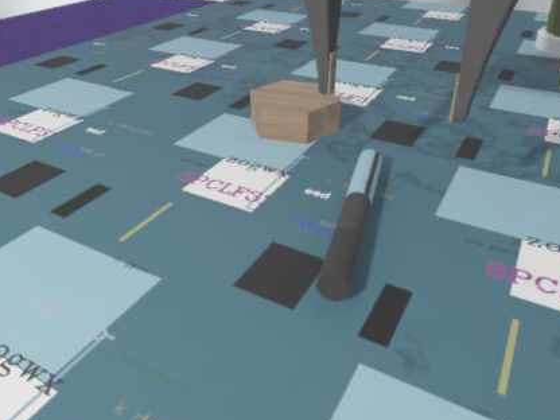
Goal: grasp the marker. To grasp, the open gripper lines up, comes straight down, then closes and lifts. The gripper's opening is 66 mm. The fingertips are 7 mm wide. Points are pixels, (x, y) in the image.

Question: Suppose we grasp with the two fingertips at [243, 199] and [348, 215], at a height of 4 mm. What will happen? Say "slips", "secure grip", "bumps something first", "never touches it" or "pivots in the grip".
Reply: bumps something first
